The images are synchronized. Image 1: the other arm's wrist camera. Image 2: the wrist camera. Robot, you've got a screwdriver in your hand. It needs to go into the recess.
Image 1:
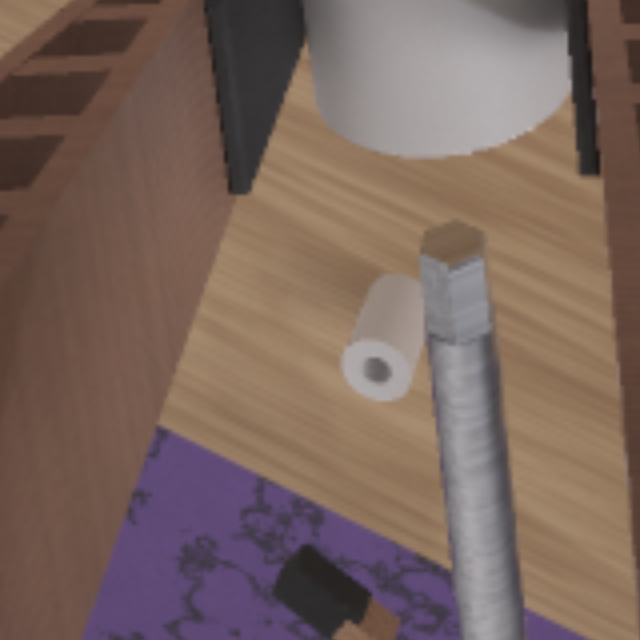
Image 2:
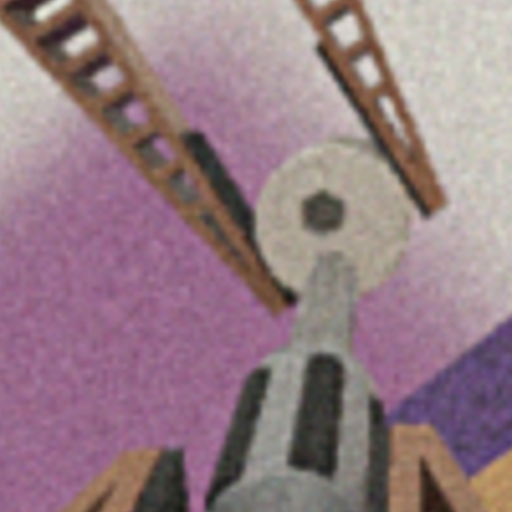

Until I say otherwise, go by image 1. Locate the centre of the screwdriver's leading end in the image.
(452, 241)
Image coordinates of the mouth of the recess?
(439, 92)
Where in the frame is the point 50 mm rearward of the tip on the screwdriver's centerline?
(488, 587)
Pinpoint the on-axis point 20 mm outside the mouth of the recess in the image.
(458, 266)
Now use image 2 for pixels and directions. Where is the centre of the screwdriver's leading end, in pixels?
(333, 273)
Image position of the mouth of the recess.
(323, 214)
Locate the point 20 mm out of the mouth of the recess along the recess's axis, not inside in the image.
(314, 225)
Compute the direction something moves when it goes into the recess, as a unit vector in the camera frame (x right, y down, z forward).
[0.04, -0.05, 1.00]
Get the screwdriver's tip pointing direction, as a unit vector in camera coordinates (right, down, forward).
[0.02, -0.11, 0.99]
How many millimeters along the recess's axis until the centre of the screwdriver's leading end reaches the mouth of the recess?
22.9 mm
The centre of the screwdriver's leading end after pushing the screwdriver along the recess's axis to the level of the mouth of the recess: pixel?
(340, 256)
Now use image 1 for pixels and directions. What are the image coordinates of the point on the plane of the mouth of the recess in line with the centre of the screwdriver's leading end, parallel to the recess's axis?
(432, 52)
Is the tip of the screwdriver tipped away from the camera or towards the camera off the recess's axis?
towards
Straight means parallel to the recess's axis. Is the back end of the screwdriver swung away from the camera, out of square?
Yes
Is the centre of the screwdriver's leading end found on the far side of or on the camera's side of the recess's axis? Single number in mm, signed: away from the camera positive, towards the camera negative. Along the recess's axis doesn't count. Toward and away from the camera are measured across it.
7.8
